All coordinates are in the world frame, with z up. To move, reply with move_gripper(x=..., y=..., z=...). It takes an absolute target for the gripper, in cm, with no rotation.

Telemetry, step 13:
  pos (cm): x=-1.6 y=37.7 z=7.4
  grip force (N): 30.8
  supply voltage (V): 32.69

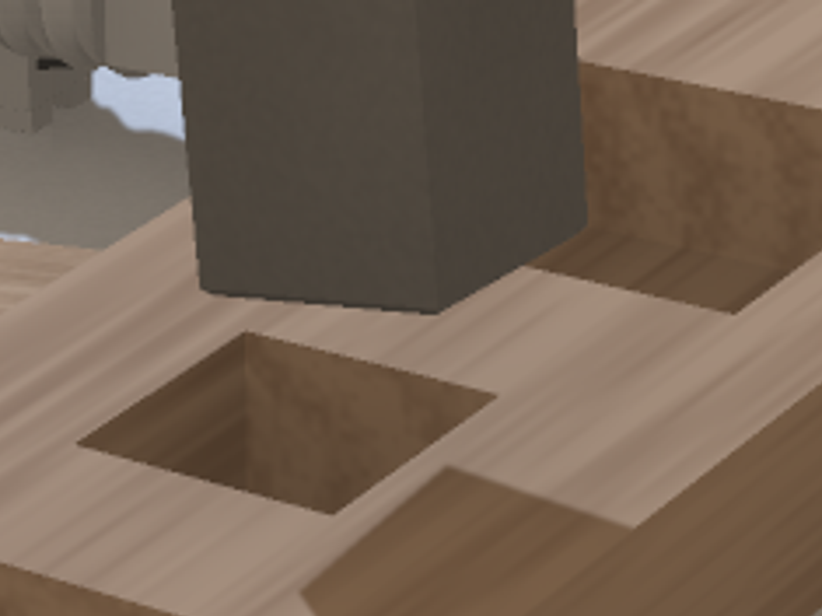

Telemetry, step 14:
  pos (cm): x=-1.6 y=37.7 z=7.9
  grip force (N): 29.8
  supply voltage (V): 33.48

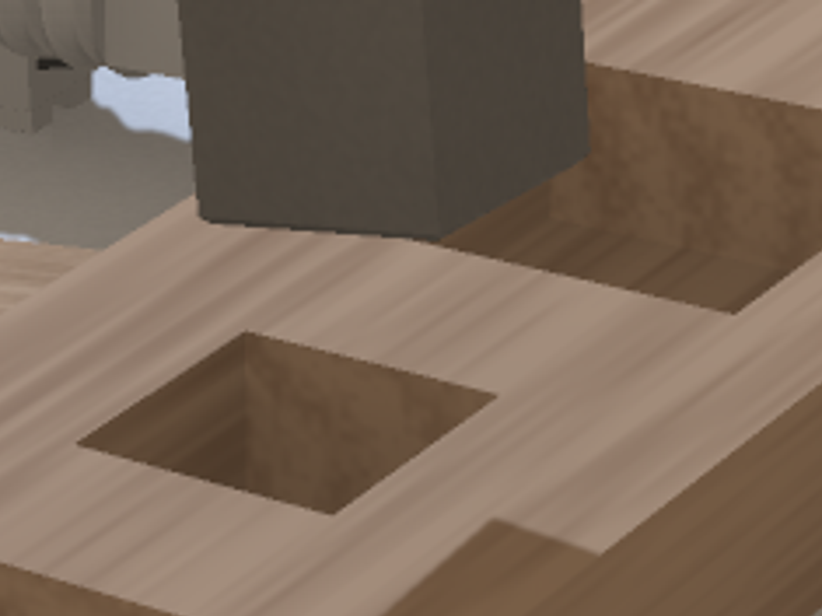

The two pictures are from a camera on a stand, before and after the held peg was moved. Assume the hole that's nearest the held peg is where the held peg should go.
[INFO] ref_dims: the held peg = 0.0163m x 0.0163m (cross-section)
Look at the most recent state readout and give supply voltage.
33.48 V
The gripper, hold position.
move_gripper(x=-1.6, y=37.7, z=7.9)
